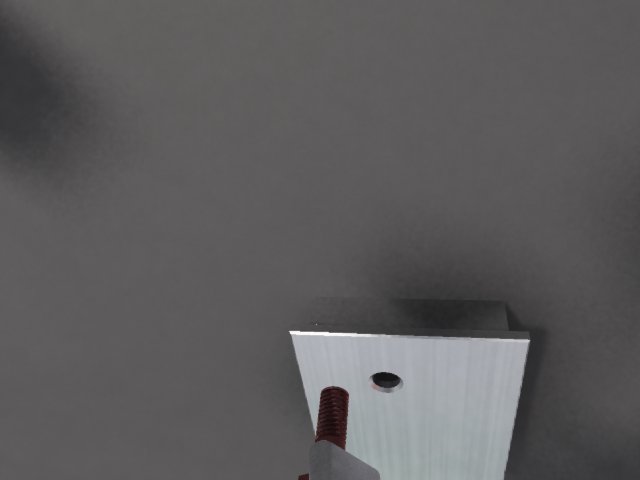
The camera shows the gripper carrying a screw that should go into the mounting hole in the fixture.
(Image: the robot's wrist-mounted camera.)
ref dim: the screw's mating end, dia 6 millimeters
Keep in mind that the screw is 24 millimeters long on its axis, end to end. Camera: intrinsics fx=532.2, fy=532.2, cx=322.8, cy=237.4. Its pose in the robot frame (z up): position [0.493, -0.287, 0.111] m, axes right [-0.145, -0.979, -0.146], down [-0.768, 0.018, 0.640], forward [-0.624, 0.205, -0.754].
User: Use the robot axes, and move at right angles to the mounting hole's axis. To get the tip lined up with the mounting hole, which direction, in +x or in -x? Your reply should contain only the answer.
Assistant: -x

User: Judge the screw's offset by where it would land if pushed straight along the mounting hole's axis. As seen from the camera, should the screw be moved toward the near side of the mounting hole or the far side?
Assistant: far

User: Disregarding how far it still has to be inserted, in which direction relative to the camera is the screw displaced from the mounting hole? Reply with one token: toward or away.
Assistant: toward

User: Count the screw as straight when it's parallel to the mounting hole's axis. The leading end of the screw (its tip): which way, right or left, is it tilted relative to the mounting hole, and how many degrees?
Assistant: Left, 3°

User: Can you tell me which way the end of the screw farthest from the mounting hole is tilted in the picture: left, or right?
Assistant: Right

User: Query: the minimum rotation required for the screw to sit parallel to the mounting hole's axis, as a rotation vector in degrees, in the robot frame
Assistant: [-3, 1, 0]

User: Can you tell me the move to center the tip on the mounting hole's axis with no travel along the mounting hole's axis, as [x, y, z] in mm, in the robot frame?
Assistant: [-11.2, -9.0, 0.0]
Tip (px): (334, 393)
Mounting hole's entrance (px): (385, 382)
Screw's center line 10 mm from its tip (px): (330, 439)
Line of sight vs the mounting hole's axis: 55 deg
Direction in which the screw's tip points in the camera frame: [0.10, -0.66, 0.75]
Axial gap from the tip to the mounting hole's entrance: 11.0 mm
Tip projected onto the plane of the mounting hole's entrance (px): (341, 350)
